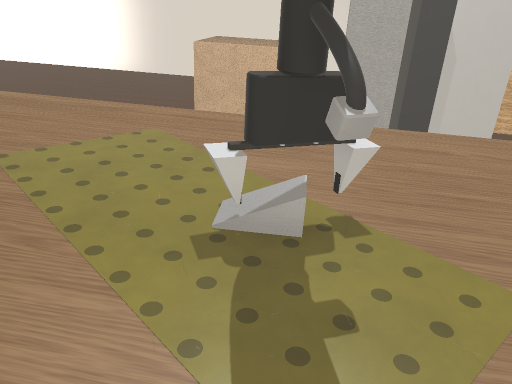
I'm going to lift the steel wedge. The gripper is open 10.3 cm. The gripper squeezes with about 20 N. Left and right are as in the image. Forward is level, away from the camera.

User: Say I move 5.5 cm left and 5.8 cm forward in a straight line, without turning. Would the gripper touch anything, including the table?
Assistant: No.
